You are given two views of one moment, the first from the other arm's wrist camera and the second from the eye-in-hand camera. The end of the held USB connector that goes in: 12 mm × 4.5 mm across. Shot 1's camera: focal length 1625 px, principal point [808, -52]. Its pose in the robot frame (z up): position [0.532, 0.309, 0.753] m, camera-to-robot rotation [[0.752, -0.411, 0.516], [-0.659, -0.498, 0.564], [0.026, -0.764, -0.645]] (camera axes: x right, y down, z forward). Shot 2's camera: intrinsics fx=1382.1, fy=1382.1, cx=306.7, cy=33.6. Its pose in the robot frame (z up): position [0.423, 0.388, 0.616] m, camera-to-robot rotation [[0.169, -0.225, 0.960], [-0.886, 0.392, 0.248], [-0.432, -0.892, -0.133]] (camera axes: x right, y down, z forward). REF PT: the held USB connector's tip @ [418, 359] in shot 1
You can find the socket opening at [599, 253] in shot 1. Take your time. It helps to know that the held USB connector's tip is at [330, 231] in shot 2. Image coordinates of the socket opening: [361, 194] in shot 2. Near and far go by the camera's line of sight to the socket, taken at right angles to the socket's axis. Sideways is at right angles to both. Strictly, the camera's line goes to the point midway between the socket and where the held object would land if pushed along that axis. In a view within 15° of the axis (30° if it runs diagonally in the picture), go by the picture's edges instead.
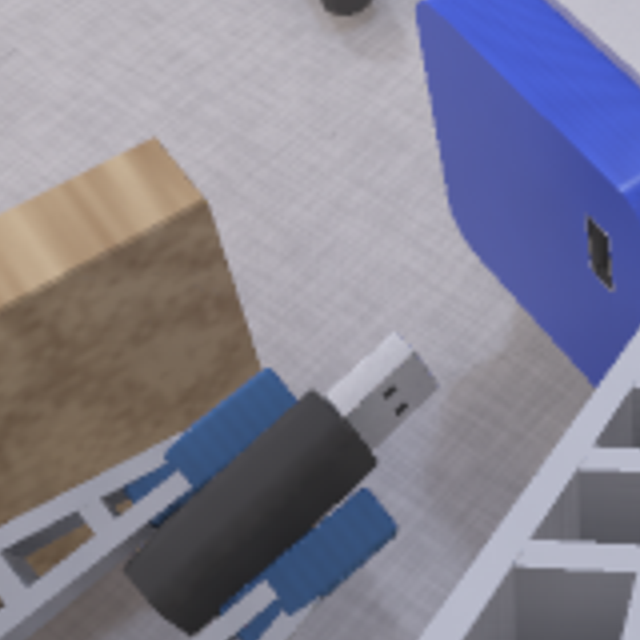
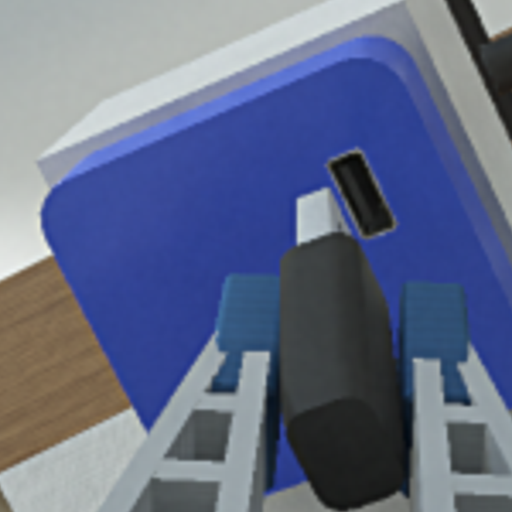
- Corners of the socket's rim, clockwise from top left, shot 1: [586, 214], [607, 235], [612, 291], [592, 270]
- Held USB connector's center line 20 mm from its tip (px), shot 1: [298, 471]
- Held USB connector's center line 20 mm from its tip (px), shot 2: [337, 325]
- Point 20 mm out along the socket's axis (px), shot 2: [342, 245]
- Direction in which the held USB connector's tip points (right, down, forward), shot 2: [-0.02, -0.38, 0.92]
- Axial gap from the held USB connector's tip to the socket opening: 31.3 mm
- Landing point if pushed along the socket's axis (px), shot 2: [363, 153]
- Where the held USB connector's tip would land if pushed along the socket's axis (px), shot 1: [609, 240]
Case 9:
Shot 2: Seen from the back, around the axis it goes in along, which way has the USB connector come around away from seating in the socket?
Clockwise
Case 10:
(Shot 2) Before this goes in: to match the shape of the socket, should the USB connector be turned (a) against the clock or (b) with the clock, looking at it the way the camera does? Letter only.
a
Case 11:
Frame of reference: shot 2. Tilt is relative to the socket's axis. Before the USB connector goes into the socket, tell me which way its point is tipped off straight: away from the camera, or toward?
Toward
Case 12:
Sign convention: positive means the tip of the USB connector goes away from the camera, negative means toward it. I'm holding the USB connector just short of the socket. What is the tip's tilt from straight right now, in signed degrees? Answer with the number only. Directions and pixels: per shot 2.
-5
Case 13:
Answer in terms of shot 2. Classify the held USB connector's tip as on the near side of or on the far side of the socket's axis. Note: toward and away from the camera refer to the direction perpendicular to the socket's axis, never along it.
Near side
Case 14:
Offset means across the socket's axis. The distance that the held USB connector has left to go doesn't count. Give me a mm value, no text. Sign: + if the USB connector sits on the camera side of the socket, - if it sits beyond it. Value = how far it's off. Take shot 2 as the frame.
6.0
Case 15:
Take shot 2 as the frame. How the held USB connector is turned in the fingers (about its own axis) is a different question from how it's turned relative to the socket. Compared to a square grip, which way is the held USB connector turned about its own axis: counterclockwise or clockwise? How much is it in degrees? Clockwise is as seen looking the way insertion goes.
Counterclockwise, 24°
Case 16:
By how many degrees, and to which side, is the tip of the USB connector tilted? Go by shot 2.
13° to the left
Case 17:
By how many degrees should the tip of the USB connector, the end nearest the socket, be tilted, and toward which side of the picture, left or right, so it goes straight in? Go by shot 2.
13° to the right
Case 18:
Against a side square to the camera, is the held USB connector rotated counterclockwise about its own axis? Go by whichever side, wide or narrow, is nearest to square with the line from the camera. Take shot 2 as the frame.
Yes
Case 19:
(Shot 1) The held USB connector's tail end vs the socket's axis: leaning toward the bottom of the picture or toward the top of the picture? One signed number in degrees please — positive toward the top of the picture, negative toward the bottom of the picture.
-12
